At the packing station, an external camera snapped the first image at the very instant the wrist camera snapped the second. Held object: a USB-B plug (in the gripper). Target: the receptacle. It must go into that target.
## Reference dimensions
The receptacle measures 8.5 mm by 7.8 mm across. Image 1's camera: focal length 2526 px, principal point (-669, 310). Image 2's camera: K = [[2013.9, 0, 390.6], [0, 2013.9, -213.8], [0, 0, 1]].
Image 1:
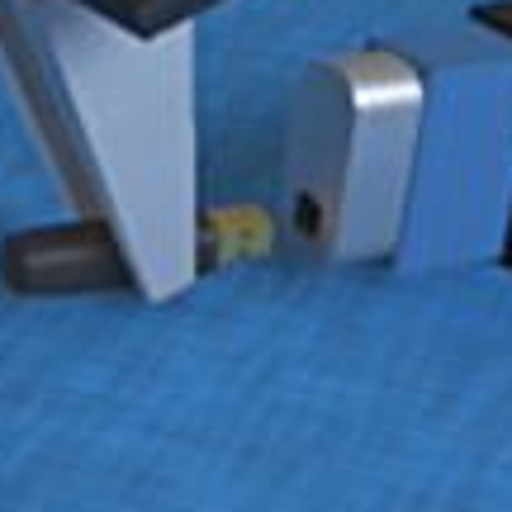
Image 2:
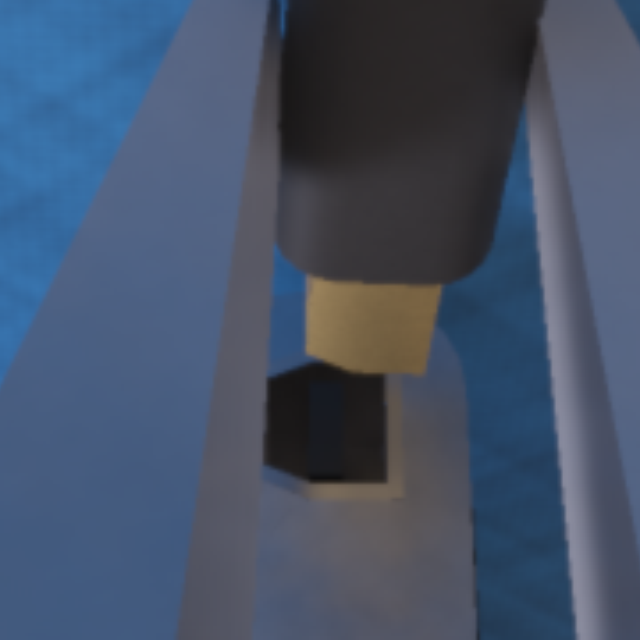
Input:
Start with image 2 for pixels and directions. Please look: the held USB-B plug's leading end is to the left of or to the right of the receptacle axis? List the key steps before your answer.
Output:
Tip at (364, 317), receptacle at (325, 421)
Gap along the axis ≈ 7.4 mm
Pushed straight in, it lands at (363, 377)
Its miss has a component of 37.1 px right
Scale that way ≈ 15.47 px/mm
Offset = 37.1 / 15.47 = 2.4 mm
Final answer: Right
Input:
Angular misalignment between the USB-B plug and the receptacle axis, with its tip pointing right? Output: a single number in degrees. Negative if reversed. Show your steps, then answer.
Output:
Tip at (364, 317)
20 mm back along its center line: (393, 122)
If it were straight, that would be at (368, 127)
The difference has a component of 25.7 px right
At about 17.94 px/mm, that's 25.7 / 17.94 = 1.4 mm
Its back end leans asin(1.4 / 20) = 4° that way, so its tip points left
Final answer: -4
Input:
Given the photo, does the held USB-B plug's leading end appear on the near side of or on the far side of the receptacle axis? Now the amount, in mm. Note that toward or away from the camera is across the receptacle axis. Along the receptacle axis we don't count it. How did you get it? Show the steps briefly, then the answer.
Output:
Image 2: tip at (364, 317), receptacle at (325, 421)
Image 1: tip at (263, 231), receptacle at (307, 216)
Let g be the gap along the axis, d the offset away from image 2's camera, and s the offset to the right in image 2
s ≈ 2.4 mm
In image 2 it looks 6.2 mm out along the axis: 0.47 g + 0.88 d - 0.02 s = 6.2
In image 1 it looks 8.2 mm out along the axis: 0.83 g + 0.27 d + 0.48 s = 8.2
Solving: g = 7.5 mm, d = 3.1 mm
Final answer: Far side, 3.1 mm
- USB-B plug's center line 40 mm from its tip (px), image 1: (63, 259)
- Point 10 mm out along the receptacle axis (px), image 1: (260, 223)
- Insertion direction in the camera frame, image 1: [0.96, -0.15, 0.22]
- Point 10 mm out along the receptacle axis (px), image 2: (325, 340)
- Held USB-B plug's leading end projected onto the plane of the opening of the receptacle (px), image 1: (297, 225)
